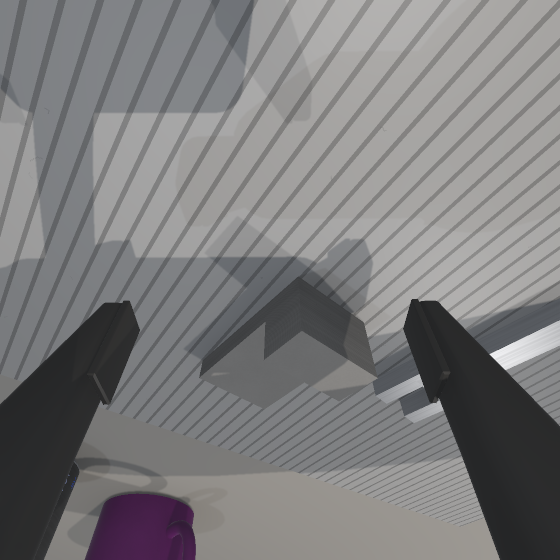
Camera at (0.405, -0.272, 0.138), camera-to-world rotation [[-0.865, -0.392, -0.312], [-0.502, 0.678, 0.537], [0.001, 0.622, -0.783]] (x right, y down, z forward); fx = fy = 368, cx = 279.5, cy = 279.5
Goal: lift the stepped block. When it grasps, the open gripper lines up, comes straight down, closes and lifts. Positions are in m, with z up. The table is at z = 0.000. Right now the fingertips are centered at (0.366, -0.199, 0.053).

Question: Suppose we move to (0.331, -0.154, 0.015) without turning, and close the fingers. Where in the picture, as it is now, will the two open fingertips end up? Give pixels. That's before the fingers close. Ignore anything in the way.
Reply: (201, 345) and (376, 344)

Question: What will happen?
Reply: It's held firmly, and lifts cleanly.

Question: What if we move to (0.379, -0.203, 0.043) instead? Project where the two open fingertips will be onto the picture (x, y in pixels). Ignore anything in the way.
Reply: (108, 272) and (375, 270)

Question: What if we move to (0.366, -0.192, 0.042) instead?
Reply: (138, 306) and (384, 305)
